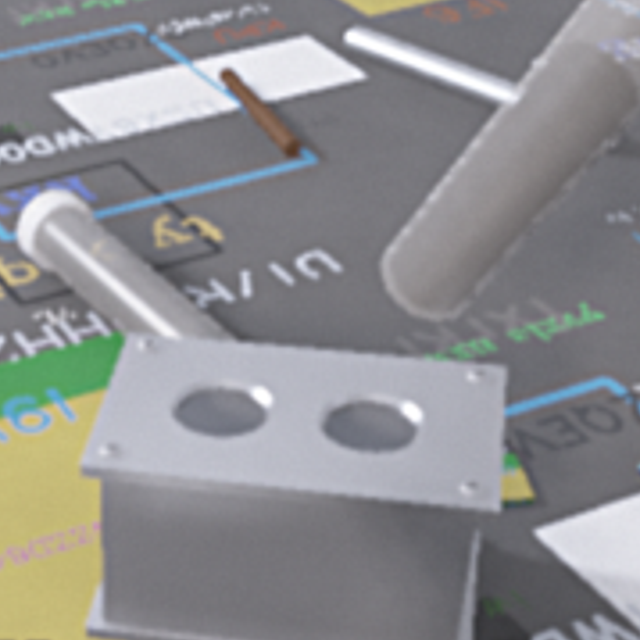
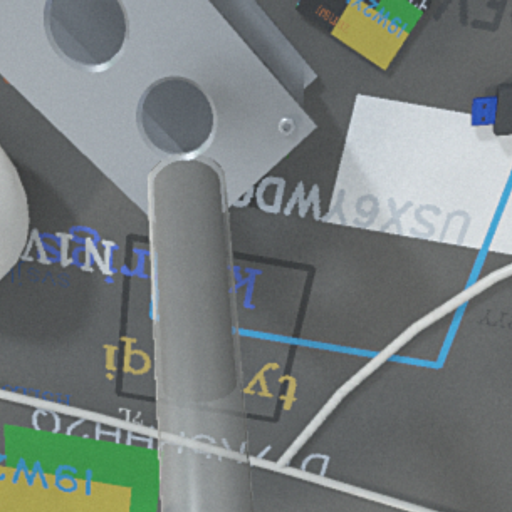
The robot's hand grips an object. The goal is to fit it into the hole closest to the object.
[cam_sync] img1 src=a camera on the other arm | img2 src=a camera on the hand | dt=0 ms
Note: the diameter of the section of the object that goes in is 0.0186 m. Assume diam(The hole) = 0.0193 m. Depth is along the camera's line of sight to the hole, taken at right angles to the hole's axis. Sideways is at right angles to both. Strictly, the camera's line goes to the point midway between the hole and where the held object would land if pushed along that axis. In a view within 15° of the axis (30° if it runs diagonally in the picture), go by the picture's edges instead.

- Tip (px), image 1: x=421, y=285
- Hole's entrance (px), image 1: x=370, y=422
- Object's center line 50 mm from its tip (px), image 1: x=577, y=100
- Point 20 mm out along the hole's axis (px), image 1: x=379, y=339
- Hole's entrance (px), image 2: x=176, y=120
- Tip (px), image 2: x=186, y=178
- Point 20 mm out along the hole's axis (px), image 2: x=166, y=147
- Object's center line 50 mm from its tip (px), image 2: x=198, y=364
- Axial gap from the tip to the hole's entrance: 31 mm
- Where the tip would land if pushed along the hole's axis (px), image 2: x=200, y=132
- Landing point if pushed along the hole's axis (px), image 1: x=404, y=418
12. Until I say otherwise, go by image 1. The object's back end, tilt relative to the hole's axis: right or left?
Right
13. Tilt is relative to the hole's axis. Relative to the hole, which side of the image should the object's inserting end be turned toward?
Right
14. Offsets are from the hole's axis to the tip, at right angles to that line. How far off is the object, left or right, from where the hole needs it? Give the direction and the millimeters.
7 mm right
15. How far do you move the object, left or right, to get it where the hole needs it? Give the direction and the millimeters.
7 mm left
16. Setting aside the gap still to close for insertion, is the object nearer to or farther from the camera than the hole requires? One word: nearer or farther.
farther
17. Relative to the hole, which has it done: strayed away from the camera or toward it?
away
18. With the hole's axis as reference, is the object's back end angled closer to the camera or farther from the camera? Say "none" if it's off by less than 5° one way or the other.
Closer
